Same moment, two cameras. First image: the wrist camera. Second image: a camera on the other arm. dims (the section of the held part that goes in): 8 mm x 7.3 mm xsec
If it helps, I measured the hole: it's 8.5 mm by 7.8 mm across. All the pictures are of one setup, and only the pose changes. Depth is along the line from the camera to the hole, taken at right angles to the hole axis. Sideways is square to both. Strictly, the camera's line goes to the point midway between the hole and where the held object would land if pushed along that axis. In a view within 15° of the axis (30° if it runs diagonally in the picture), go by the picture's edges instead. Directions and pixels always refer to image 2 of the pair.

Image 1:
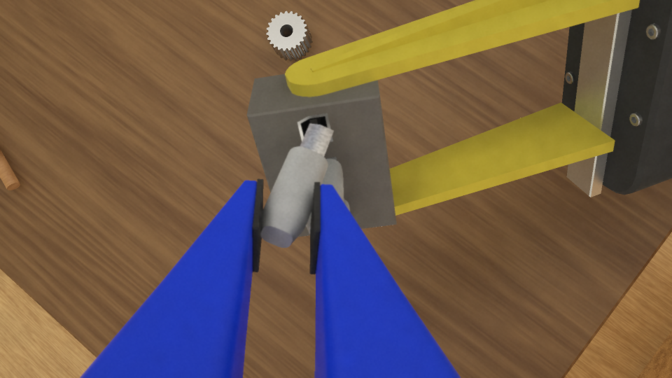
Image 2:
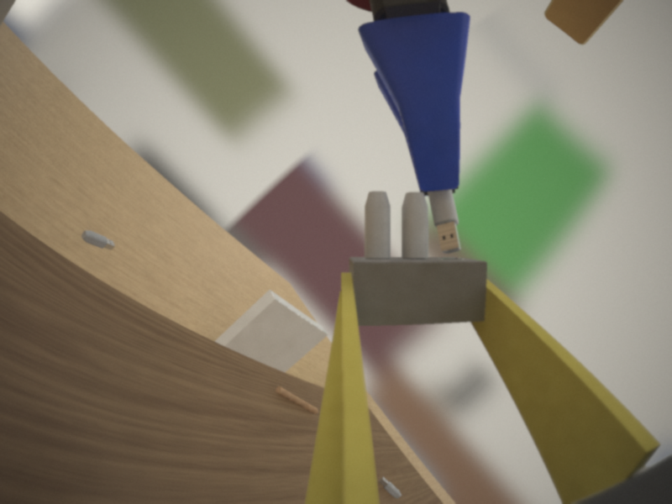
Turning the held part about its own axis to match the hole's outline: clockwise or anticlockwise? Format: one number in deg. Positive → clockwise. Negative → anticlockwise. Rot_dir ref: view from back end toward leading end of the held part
-30
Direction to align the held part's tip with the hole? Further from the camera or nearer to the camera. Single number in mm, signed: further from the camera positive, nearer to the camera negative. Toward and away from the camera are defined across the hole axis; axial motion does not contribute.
1.1

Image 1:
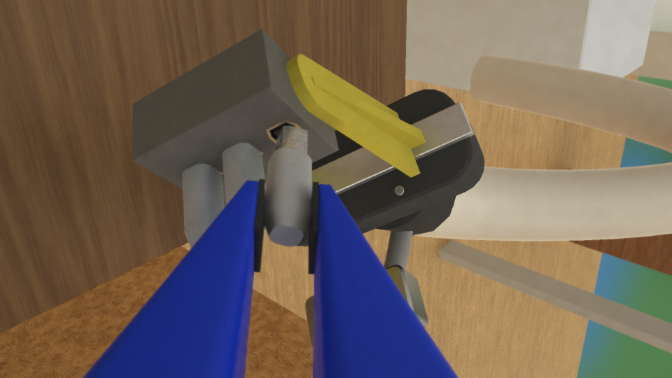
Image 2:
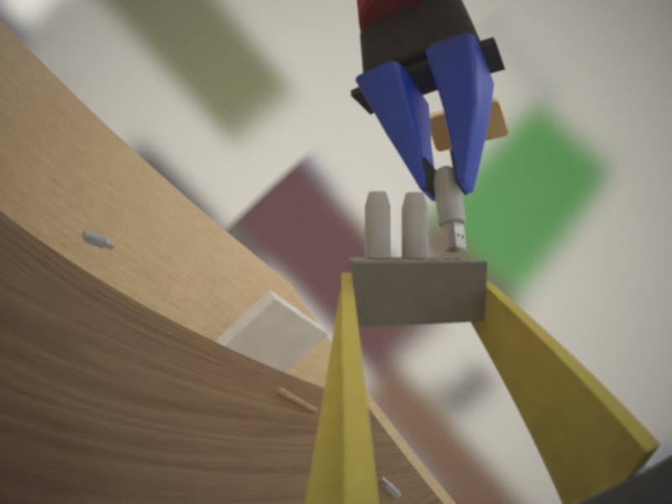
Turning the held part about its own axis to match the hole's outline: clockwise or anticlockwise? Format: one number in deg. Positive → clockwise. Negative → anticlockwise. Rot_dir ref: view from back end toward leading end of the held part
35
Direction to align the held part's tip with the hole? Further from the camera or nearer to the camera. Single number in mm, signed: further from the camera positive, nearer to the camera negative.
-2.0

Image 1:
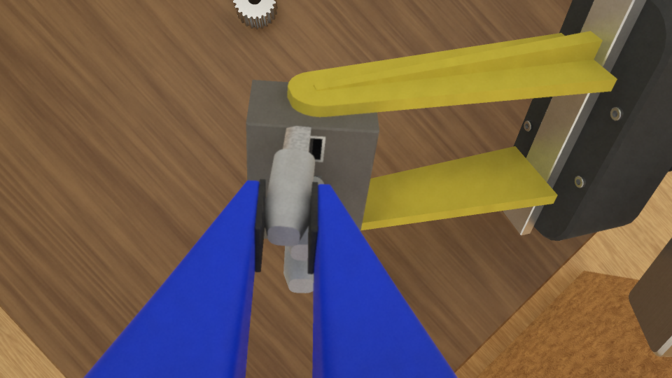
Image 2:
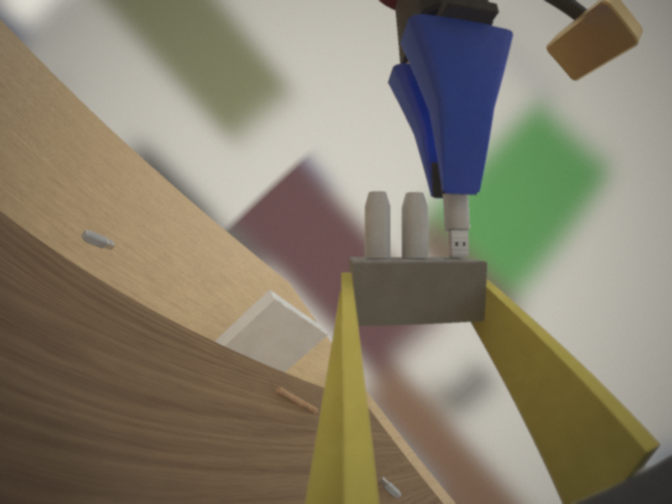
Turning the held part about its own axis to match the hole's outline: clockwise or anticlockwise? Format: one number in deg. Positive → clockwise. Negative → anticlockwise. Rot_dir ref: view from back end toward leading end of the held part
0
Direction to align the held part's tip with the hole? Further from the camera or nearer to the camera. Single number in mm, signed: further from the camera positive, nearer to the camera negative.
-5.0

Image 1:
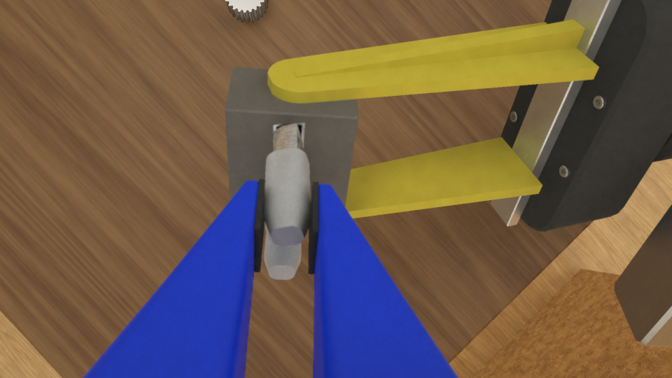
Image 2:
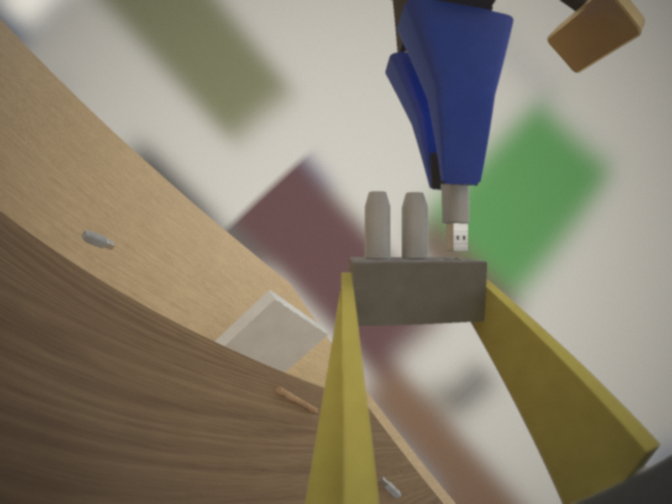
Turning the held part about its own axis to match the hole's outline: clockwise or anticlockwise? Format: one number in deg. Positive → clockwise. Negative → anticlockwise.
17
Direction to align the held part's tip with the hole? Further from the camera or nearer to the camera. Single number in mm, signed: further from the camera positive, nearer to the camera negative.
-1.1

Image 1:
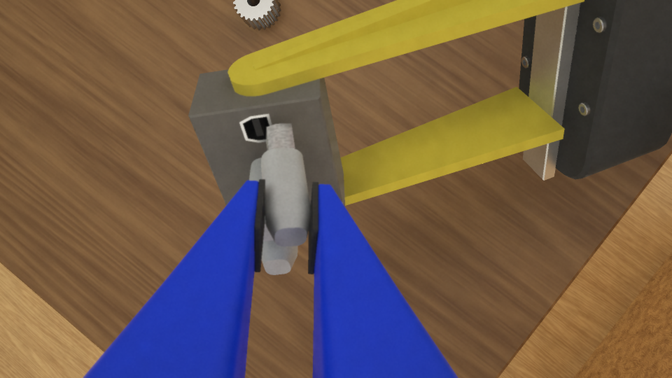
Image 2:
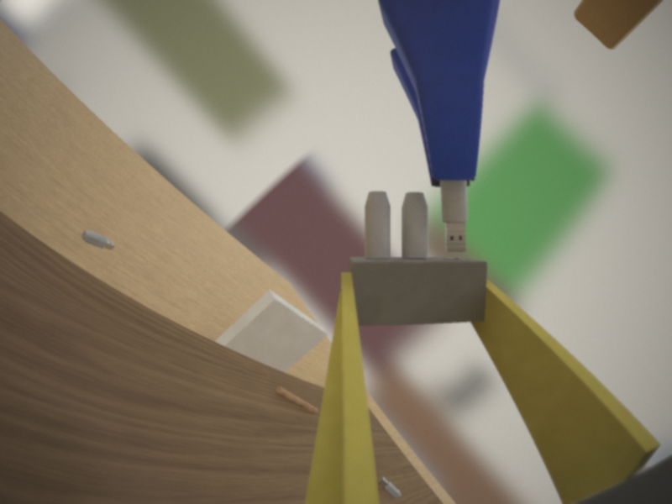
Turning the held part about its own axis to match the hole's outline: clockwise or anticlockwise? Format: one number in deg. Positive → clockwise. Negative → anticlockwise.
-14
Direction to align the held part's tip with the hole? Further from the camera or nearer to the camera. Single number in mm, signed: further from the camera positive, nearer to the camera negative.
6.3

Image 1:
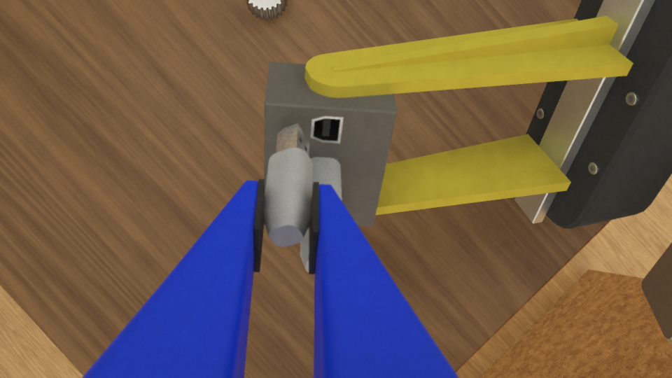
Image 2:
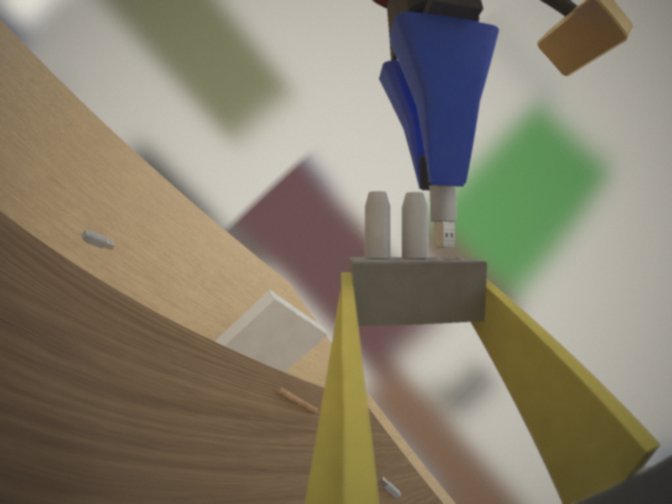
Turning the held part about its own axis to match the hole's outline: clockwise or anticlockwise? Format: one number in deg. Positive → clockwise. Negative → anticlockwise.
29
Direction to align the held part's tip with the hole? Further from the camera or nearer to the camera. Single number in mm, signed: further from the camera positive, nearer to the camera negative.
-9.7
